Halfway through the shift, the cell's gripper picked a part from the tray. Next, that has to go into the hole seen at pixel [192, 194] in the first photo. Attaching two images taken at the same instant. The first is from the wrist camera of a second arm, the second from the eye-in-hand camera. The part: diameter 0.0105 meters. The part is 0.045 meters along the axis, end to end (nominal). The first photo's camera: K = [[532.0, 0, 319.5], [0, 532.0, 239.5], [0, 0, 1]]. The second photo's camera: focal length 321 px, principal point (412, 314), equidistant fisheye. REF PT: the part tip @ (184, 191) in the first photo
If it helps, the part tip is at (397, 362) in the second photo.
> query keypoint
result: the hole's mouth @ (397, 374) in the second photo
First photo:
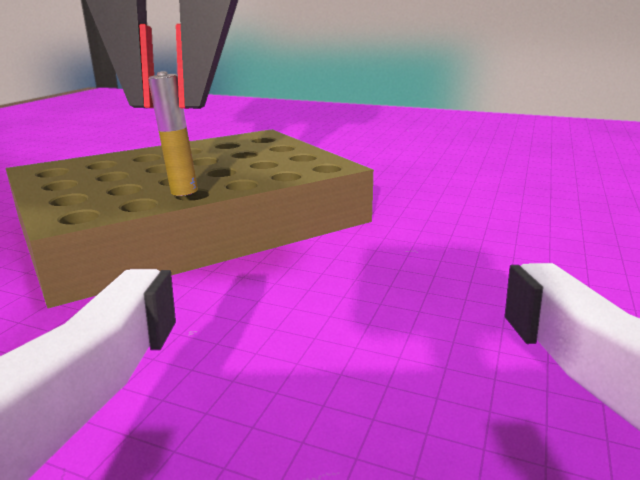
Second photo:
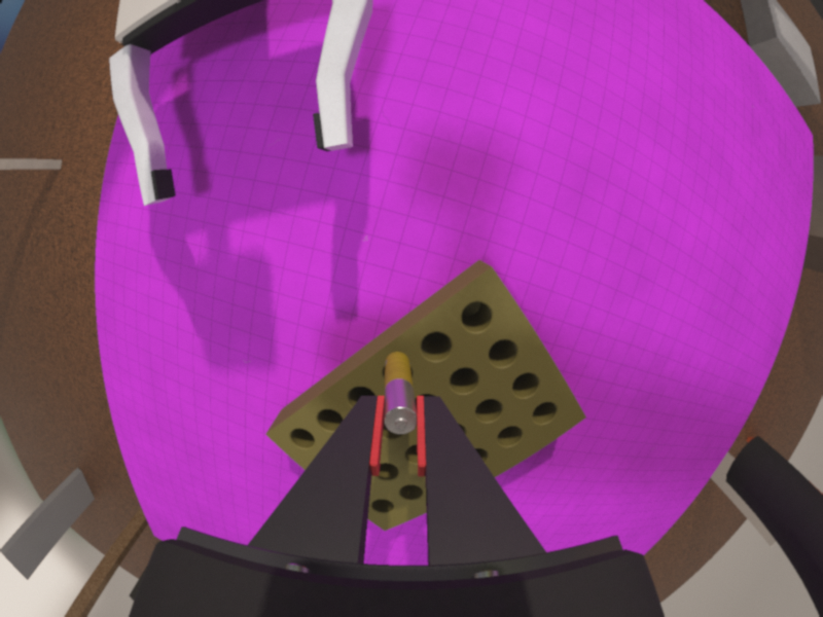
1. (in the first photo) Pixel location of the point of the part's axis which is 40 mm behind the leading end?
(164, 87)
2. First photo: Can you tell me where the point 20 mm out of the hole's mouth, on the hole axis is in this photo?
(187, 146)
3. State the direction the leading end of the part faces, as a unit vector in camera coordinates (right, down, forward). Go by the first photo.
[0.08, 0.91, 0.41]
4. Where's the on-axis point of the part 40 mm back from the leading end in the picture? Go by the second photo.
(400, 414)
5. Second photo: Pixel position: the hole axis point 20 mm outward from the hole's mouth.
(395, 397)
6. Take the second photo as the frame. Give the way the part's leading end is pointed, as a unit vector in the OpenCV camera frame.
[-0.07, -0.28, 0.96]
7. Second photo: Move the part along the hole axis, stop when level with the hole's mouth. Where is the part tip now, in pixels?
(397, 358)
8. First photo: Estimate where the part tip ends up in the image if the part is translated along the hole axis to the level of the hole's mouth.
(185, 201)
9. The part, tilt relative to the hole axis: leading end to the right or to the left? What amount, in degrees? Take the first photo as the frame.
Right, 4°
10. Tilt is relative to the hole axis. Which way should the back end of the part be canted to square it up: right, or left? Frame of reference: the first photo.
It should be canted right.
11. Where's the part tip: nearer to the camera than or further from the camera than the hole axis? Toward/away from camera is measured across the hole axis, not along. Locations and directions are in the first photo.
Nearer
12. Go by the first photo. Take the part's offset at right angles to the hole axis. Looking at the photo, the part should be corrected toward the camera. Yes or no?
No
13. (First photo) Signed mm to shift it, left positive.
-3.0 mm
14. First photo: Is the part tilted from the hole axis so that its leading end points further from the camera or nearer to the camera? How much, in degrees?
Nearer, 1°
